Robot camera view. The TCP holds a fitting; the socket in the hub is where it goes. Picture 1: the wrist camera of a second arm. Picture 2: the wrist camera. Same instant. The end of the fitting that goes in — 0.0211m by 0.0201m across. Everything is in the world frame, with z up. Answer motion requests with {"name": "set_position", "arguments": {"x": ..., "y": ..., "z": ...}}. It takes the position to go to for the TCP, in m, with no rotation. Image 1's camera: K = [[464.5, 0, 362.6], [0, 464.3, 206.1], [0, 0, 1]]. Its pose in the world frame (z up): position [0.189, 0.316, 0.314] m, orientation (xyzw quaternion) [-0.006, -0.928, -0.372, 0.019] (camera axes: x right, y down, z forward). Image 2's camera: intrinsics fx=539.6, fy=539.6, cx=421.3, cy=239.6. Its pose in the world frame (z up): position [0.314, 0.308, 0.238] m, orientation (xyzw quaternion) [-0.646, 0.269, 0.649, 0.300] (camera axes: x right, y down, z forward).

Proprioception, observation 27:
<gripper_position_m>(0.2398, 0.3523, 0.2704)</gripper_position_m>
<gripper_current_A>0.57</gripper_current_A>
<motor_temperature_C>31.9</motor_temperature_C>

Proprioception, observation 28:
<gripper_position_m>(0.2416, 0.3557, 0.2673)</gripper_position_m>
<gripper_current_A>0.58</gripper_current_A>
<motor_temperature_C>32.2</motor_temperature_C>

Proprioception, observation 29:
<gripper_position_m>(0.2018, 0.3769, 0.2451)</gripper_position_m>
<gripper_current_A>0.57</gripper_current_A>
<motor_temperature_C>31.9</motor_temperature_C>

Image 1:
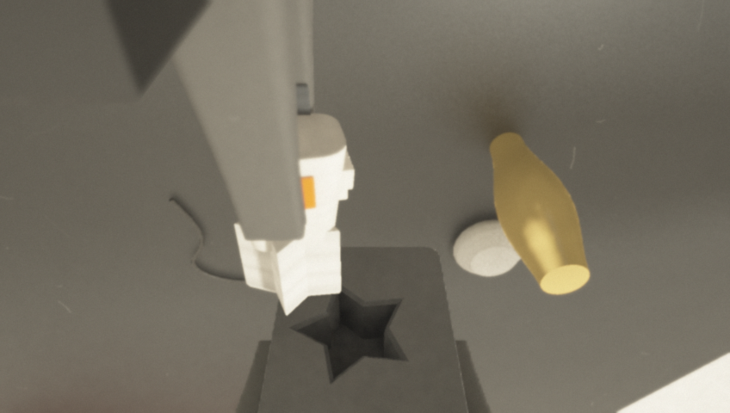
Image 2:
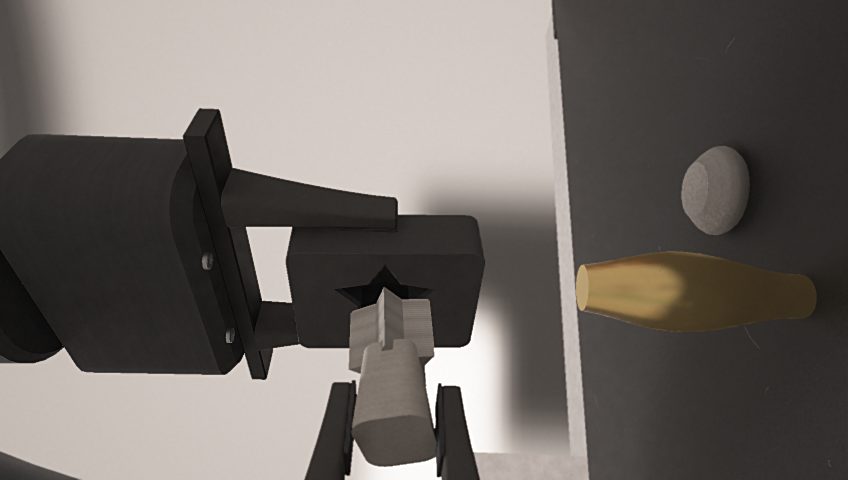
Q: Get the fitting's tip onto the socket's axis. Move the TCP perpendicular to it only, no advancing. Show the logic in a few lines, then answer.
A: Now at (0.2018, 0.3769, 0.2451)
Move by (-0.0126, -0.0002, 0.0025)
x: 0.2018 - 0.0126 = 0.1892
y: 0.3769 - 0.0002 = 0.3767
z: 0.2451 + 0.0025 = 0.2476
=> {"name": "set_position", "arguments": {"x": 0.1892, "y": 0.3767, "z": 0.2476}}
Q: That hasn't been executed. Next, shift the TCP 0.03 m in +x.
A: {"name": "set_position", "arguments": {"x": 0.2318, "y": 0.3769, "z": 0.2451}}
